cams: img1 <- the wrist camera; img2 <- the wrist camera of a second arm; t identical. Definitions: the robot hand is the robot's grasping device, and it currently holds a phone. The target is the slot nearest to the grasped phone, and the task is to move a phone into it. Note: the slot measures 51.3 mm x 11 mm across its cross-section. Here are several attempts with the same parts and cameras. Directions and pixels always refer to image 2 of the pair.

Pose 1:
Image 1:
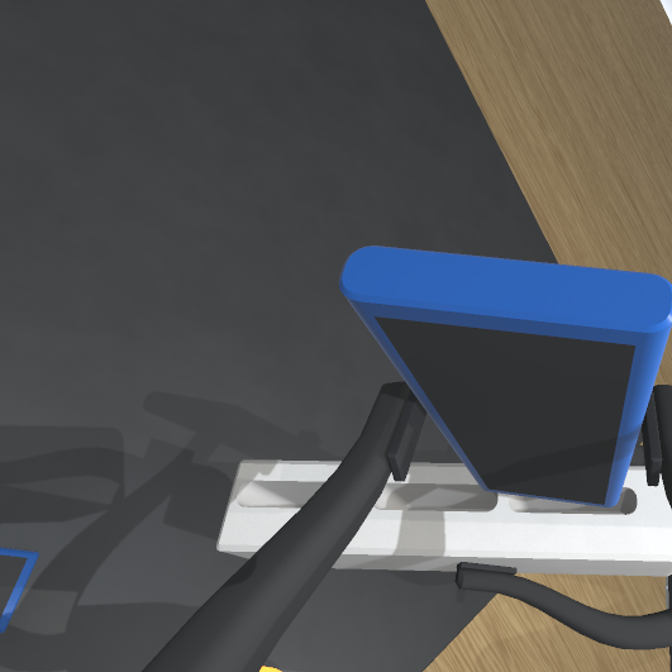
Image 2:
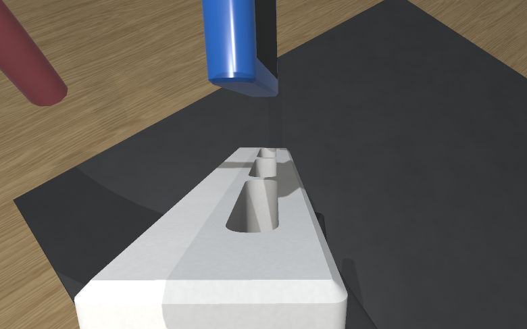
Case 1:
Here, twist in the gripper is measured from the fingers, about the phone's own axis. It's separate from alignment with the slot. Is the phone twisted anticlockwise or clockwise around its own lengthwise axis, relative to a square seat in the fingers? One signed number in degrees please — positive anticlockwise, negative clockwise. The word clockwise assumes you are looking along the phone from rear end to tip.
-6.5
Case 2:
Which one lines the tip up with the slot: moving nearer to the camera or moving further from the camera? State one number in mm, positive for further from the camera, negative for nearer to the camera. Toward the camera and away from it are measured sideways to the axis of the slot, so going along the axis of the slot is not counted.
-8.2
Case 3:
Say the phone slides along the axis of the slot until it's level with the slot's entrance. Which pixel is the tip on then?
(253, 191)

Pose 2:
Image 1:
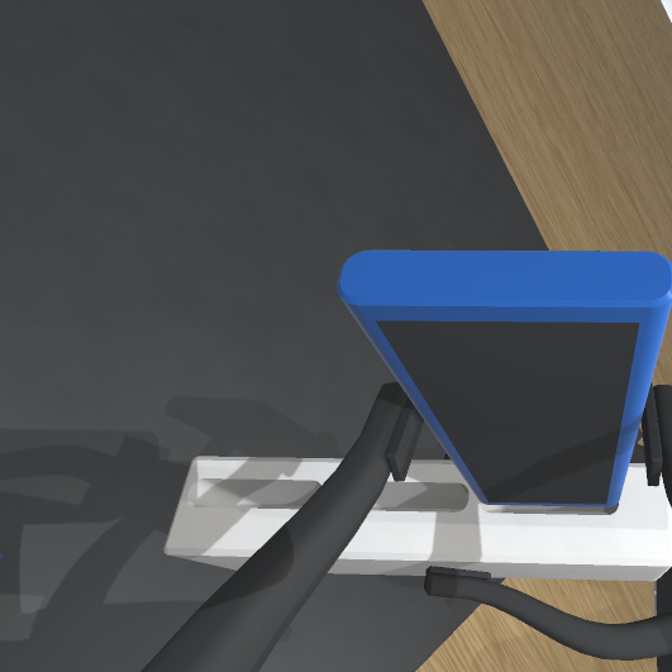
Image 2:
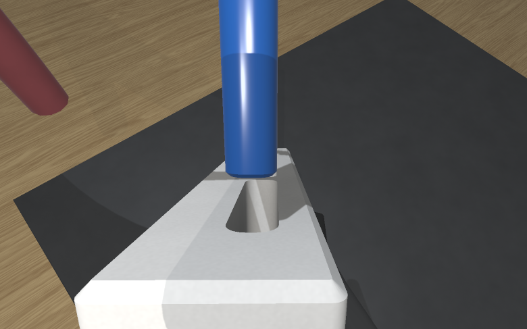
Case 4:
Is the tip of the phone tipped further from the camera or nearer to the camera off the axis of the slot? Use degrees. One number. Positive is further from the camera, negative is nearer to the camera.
0.1
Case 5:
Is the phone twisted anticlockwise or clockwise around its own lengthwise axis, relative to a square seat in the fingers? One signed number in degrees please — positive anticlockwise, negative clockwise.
0.0
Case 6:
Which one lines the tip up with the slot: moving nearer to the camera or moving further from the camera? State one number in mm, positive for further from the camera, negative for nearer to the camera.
0.3
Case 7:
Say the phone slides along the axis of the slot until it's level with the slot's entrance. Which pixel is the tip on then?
(257, 198)

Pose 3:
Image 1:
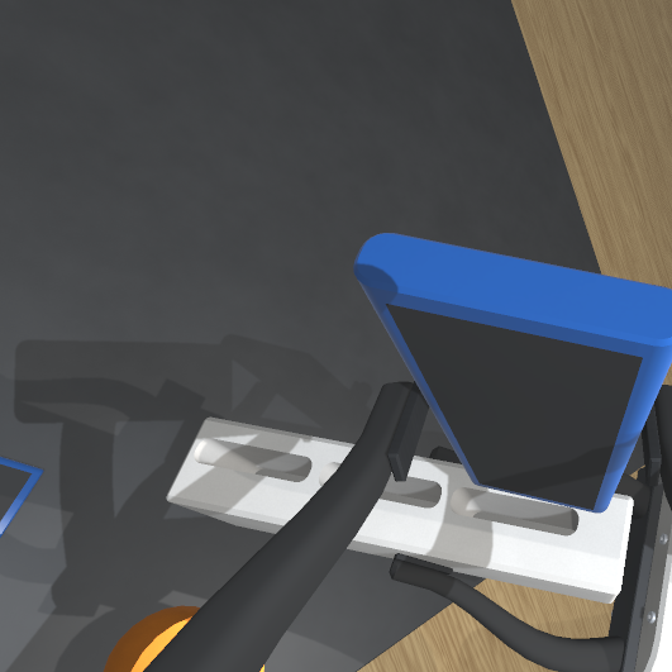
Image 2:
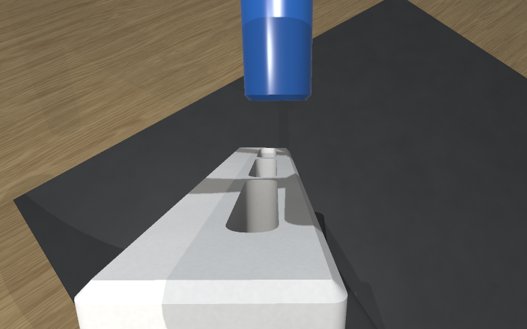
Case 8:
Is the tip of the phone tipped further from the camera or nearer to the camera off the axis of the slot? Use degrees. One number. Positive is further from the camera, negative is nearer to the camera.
2.6
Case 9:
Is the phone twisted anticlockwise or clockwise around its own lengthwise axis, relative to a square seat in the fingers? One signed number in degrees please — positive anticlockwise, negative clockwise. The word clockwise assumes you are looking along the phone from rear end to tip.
-11.5
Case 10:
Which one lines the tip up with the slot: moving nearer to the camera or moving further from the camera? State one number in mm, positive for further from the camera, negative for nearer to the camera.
10.9
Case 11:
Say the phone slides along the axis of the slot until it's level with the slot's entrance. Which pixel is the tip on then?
(278, 209)

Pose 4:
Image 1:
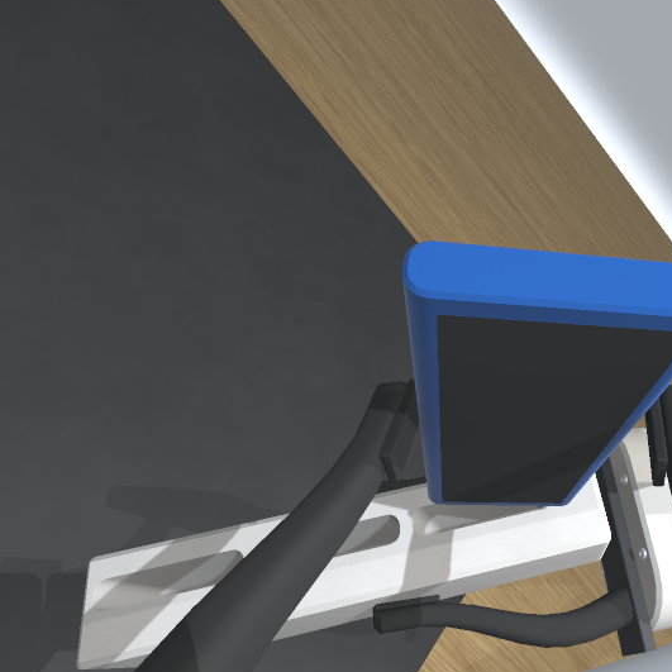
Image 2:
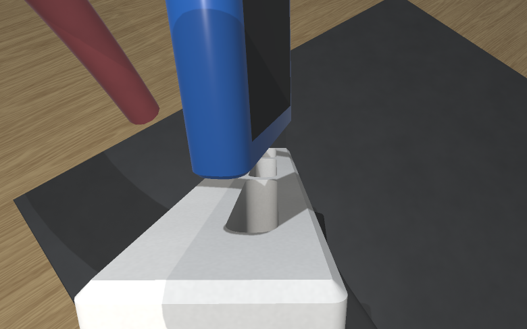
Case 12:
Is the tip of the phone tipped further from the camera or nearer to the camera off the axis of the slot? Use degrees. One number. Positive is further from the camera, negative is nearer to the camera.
9.5
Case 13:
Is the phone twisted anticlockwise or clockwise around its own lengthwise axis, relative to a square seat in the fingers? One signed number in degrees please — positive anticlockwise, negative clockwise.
3.1
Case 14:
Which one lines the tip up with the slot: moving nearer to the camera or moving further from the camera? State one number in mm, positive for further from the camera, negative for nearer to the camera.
9.6
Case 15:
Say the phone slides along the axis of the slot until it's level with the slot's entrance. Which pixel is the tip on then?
(256, 208)
